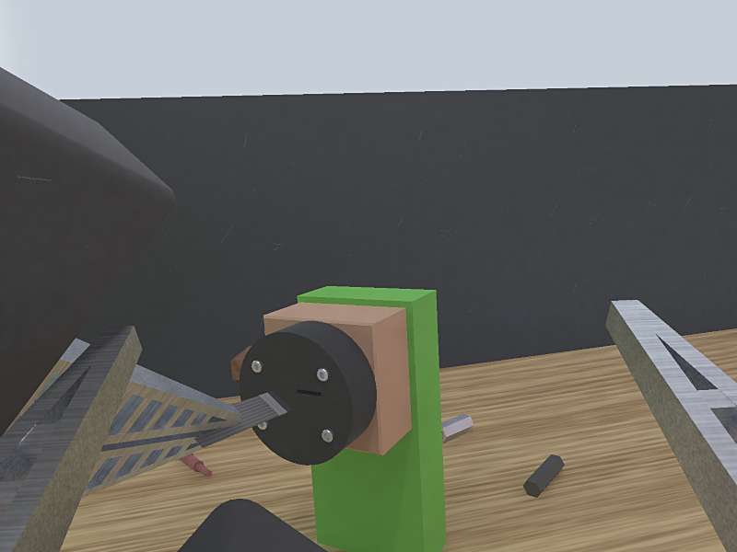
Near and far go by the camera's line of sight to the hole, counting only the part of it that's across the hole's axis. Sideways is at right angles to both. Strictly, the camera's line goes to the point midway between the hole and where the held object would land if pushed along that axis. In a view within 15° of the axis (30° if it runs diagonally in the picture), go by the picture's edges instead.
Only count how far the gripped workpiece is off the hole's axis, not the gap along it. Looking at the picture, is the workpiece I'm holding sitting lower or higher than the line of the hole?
higher
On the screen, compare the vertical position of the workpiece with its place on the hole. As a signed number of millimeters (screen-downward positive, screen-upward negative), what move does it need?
+3 mm
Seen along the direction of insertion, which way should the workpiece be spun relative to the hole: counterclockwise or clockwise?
It should be spun counterclockwise.
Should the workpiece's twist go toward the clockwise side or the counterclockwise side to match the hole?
counterclockwise
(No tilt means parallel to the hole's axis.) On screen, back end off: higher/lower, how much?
Higher, 5°
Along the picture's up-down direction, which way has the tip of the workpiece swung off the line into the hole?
Downward
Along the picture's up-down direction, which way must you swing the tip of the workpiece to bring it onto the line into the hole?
Upward
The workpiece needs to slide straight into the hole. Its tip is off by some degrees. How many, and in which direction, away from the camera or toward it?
13 degrees, away from the camera.
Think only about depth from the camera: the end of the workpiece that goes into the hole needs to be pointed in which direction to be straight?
Toward the camera
